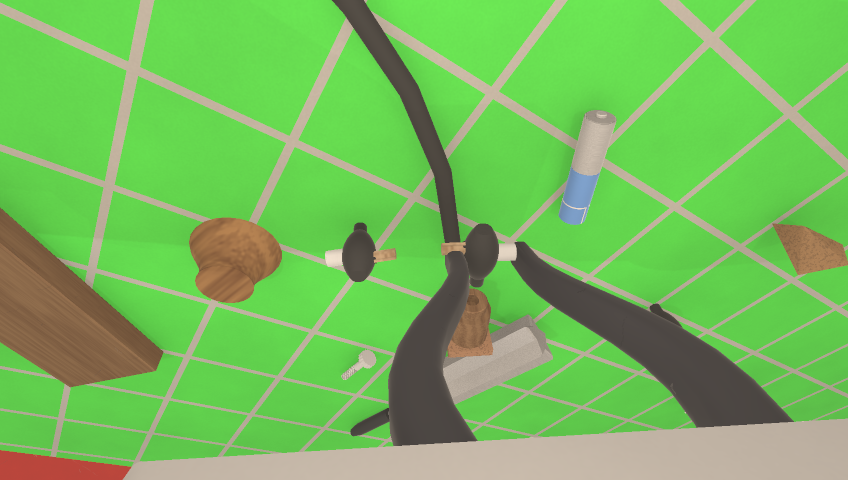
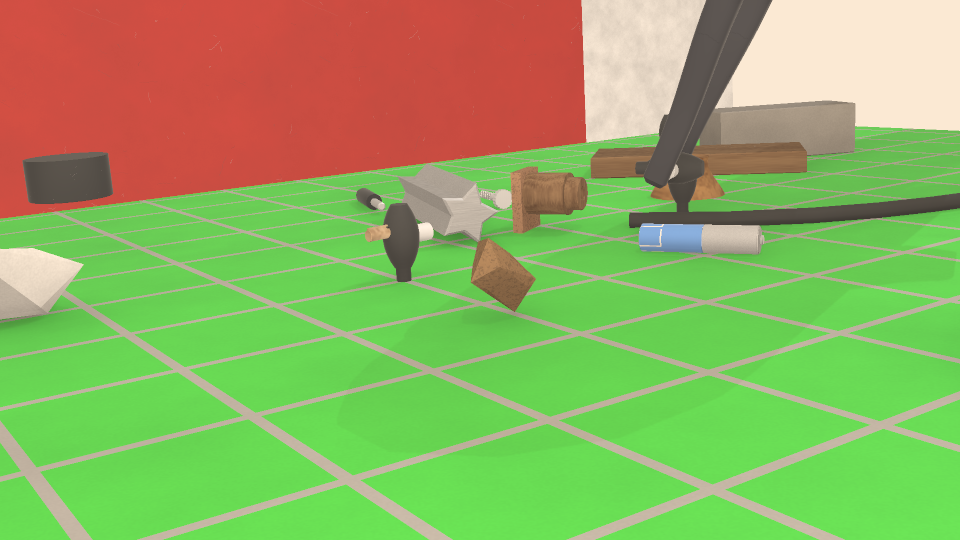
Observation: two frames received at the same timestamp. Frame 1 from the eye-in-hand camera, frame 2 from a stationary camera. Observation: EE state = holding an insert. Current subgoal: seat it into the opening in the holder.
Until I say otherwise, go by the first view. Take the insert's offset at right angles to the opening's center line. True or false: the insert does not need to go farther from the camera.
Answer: False
